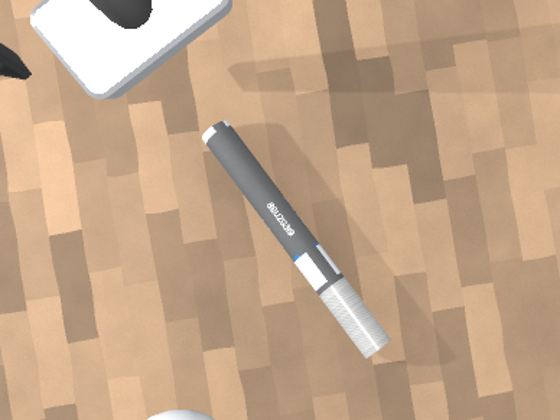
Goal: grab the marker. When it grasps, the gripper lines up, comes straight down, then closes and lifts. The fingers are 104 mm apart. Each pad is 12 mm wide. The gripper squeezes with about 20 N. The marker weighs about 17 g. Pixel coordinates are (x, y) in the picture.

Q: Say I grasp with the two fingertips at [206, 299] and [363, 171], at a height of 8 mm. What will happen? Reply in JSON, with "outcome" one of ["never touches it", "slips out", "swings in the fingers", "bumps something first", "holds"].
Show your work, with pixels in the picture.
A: Way in: clear.
The fingers overlap it by 8 mm from their tips.
Width at the pads: 16 mm
Once gripped, the pads press on it head-on.
Weight: about 17 g
Center of mass: [297, 240], 6 mm horizontally from the middle of where it's gripped
The pads can hold that.
Answer: {"outcome": "holds"}
